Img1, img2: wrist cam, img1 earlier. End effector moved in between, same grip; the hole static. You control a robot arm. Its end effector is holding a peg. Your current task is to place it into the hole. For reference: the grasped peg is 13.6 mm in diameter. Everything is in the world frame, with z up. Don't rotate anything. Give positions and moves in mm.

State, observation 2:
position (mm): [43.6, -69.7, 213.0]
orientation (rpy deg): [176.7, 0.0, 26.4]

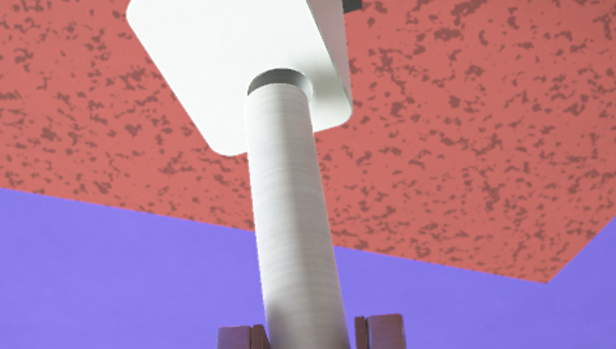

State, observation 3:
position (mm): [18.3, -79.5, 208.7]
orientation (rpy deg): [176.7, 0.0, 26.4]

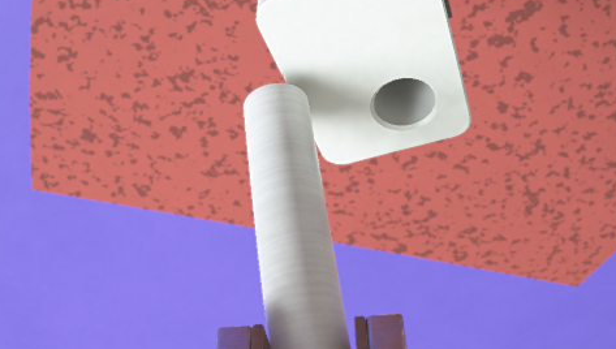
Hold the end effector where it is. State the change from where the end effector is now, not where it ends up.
[0.0, 0.0, 0.0]
